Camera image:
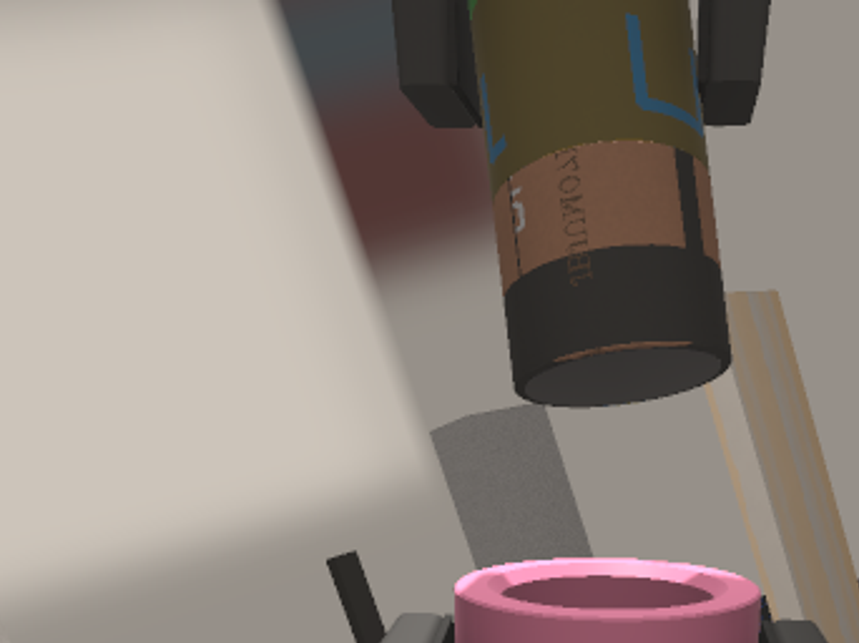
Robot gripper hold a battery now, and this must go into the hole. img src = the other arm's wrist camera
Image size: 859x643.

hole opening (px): (607, 582)
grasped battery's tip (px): (622, 380)
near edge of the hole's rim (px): (606, 606)
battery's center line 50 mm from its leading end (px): (583, 53)
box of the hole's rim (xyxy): [500, 564, 715, 606]
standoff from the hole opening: 30.9 mm
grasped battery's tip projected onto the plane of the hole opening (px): (618, 581)
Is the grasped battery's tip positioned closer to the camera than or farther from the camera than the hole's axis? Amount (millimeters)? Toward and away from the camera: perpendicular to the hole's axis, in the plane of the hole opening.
farther, 1.5 mm
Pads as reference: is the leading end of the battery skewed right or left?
right
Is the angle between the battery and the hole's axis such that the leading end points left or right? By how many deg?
right, 7.9 degrees
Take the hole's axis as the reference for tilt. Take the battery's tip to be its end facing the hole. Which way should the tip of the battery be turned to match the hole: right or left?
Left
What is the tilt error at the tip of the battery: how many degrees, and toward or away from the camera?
12.7° toward the camera
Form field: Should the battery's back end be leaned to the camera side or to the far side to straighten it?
The back end should be leaned 12.7° to the camera side.
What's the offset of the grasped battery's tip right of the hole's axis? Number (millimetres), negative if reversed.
1.7
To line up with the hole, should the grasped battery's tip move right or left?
left
